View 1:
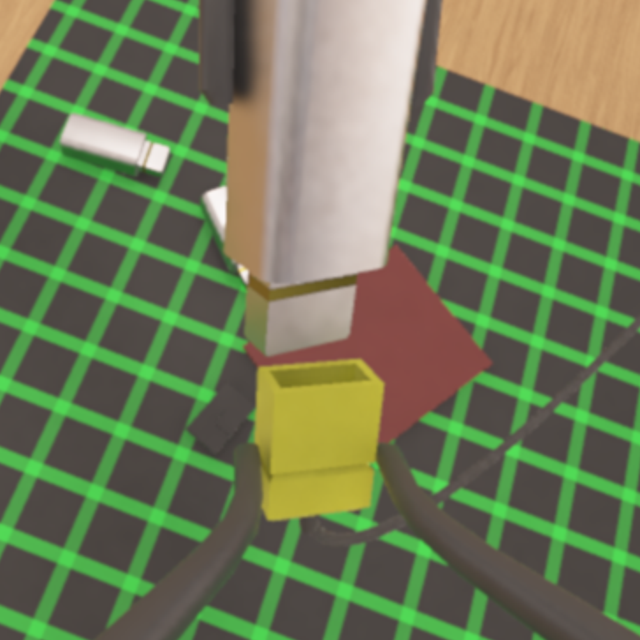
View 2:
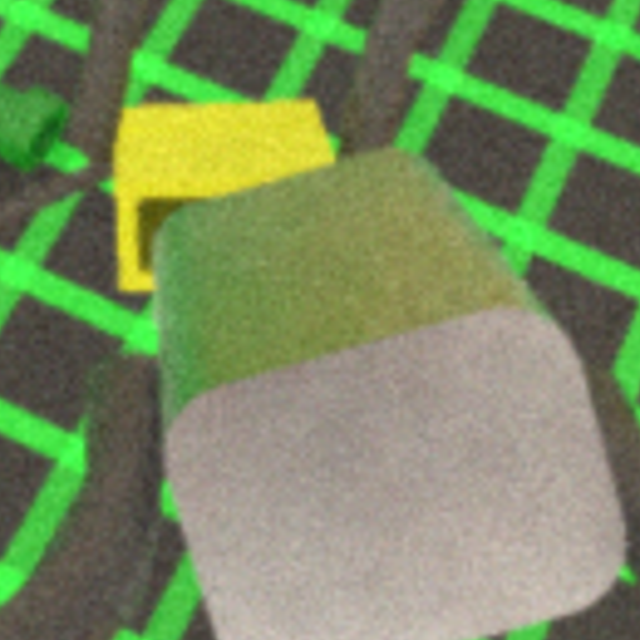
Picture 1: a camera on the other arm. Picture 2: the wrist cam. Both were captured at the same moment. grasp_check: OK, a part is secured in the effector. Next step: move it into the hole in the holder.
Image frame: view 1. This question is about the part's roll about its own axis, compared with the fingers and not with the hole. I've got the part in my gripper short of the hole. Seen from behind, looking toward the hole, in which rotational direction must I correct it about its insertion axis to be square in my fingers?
Clockwise
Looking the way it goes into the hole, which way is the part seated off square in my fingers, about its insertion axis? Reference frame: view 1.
Counterclockwise
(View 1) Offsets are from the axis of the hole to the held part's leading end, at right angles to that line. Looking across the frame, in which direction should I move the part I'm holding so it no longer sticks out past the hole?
To the right.
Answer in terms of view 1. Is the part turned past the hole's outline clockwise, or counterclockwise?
counterclockwise
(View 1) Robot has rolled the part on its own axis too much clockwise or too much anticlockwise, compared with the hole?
anticlockwise
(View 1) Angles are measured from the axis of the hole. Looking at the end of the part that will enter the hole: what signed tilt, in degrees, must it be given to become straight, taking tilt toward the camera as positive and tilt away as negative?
5°
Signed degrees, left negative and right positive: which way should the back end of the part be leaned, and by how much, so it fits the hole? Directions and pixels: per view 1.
-2°
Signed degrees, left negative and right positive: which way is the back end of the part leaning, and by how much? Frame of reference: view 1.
+2°
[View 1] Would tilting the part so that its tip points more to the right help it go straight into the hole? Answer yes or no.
yes
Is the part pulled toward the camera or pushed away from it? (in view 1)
pulled
